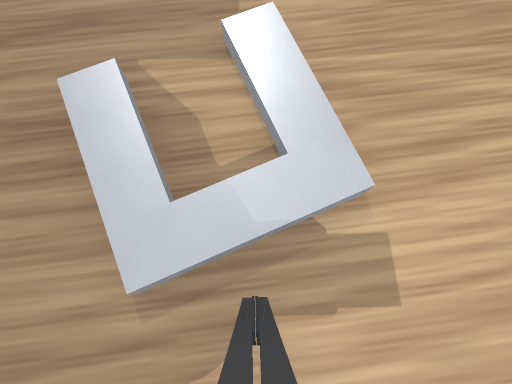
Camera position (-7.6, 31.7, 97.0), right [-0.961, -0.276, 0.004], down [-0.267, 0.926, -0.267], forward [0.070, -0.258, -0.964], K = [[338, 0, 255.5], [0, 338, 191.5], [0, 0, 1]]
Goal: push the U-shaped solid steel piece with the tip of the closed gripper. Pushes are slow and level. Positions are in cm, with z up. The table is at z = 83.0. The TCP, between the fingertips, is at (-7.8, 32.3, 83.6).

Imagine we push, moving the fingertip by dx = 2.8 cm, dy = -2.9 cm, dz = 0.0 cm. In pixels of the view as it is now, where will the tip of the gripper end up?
(207, 210)

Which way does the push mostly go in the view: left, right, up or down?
up

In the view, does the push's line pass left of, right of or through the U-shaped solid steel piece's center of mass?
Left of it

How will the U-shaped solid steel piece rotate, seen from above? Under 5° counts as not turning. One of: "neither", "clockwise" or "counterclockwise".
clockwise
